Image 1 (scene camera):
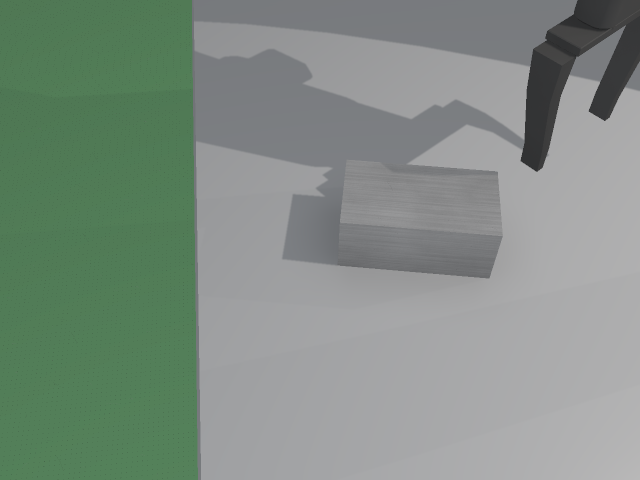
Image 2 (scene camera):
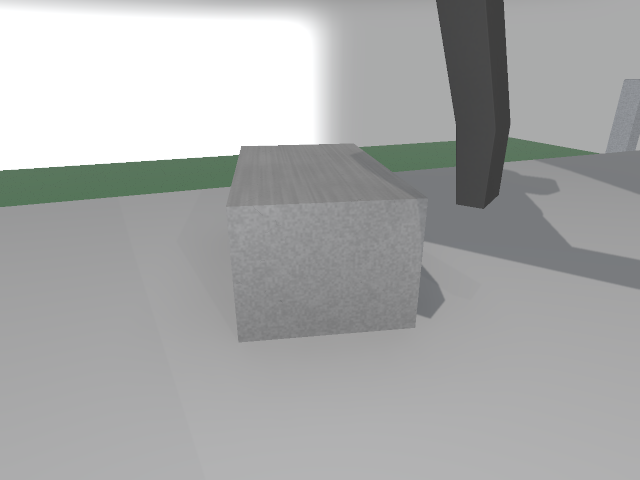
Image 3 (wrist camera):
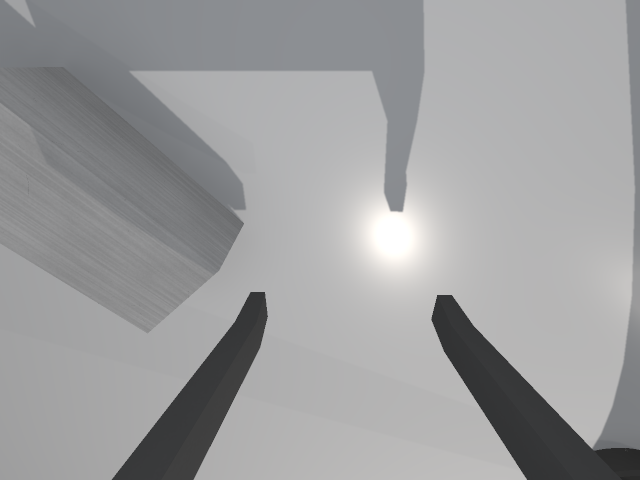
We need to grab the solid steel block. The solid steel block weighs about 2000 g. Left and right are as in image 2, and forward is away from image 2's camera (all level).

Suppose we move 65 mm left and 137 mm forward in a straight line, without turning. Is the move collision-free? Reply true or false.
true
